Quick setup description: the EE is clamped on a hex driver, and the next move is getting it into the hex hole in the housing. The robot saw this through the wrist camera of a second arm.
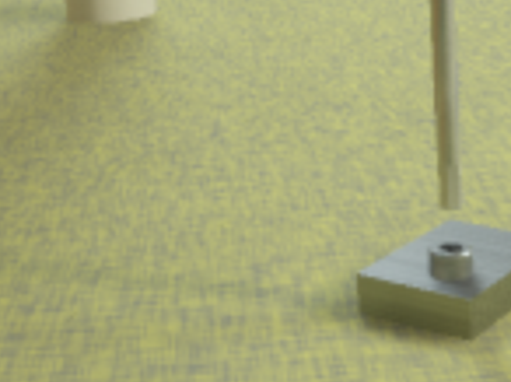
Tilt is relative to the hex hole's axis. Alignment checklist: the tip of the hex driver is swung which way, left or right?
right
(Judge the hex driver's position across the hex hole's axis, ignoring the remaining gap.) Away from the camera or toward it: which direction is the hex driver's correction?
Toward the camera.
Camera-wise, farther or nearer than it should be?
Farther
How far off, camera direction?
3.8 mm too far from the camera.
